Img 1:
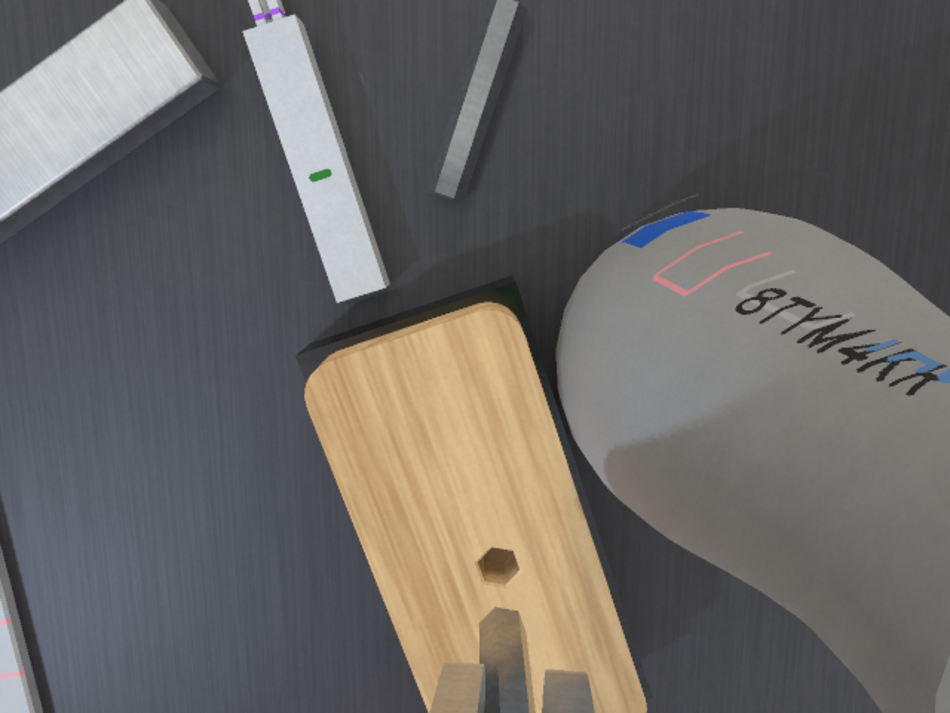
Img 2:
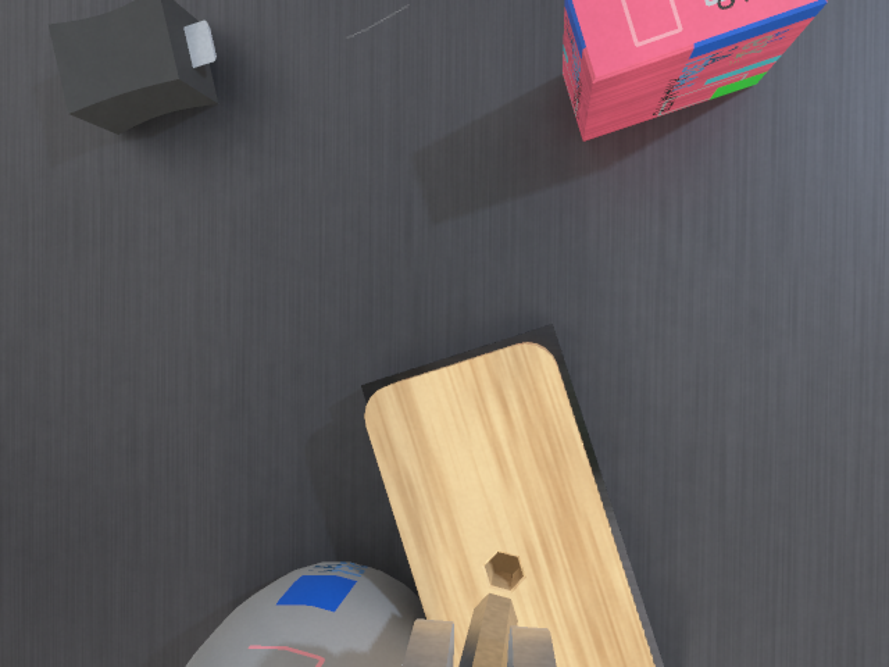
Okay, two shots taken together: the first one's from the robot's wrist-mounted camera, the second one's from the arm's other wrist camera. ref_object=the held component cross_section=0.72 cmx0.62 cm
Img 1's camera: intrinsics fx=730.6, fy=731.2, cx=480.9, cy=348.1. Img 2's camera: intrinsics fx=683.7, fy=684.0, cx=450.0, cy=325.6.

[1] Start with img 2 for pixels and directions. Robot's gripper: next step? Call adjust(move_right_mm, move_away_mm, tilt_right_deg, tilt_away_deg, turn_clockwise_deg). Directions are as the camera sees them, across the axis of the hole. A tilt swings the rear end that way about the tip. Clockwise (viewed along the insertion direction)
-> adjust(-0.1, 0.1, 0, 0, 0)
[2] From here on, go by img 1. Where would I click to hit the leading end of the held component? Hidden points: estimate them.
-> (502, 625)
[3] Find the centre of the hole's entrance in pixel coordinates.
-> (498, 567)
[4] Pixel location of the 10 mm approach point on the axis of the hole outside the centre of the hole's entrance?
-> (501, 597)
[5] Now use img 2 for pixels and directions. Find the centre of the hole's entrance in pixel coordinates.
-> (503, 571)
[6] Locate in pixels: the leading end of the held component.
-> (496, 613)
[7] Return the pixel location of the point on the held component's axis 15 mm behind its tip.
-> (487, 659)
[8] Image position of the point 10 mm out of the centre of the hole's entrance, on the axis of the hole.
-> (499, 593)
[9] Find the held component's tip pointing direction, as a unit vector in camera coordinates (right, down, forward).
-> [0.15, -0.01, 0.99]
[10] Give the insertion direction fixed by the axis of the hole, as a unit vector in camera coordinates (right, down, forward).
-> [0.15, -0.01, 0.99]
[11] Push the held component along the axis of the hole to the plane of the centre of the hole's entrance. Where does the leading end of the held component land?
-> (504, 571)
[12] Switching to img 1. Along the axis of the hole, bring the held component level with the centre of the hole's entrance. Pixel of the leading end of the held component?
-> (498, 567)
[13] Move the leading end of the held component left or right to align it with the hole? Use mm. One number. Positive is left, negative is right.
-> 0
